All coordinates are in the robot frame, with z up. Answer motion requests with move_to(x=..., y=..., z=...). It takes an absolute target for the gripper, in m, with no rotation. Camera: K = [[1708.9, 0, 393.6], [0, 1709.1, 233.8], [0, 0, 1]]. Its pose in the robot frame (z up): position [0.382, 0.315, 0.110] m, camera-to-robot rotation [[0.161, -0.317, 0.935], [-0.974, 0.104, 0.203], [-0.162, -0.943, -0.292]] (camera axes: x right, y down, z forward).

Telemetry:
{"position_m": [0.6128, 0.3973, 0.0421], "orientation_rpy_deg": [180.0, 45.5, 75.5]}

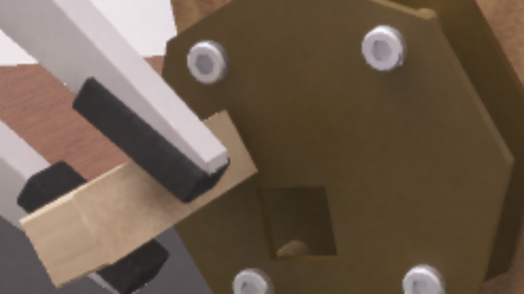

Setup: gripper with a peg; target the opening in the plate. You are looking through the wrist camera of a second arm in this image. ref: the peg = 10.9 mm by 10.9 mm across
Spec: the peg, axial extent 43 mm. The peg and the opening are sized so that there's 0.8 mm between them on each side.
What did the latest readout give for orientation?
[180.0, 45.5, 75.5]
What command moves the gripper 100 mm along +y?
move_to(x=0.6128, y=0.4973, z=0.0421)
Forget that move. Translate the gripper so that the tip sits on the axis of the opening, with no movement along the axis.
move_to(x=0.6100, y=0.3864, z=0.0292)
